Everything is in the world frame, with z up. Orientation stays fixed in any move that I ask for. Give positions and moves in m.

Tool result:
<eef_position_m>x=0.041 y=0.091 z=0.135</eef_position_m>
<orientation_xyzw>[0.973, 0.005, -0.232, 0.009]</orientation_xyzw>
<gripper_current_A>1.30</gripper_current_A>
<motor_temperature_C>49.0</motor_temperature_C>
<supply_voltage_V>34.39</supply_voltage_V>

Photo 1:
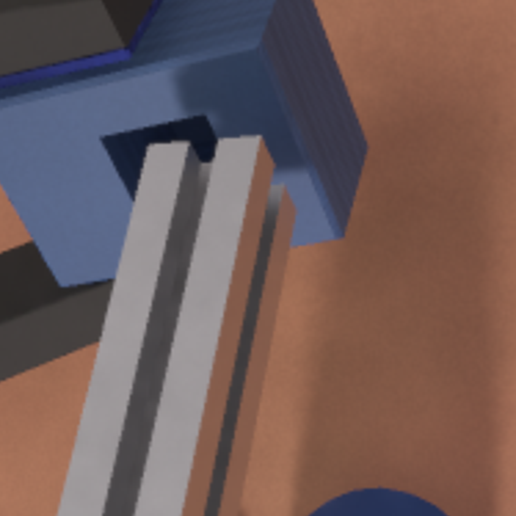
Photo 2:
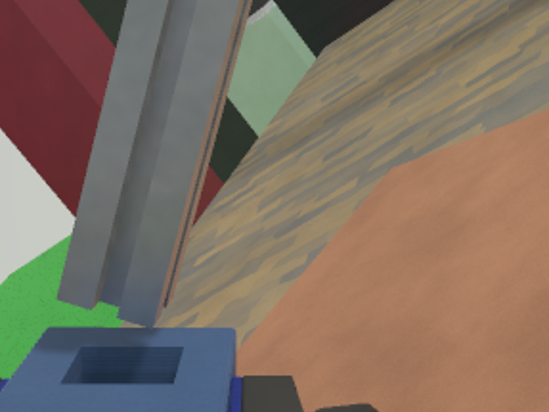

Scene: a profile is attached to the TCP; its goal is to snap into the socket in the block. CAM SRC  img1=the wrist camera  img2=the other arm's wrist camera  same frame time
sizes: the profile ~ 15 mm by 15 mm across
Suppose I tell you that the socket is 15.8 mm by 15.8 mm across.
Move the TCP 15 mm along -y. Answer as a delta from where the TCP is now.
x=0.000 y=-0.015 z=0.000
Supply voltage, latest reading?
34.39 V
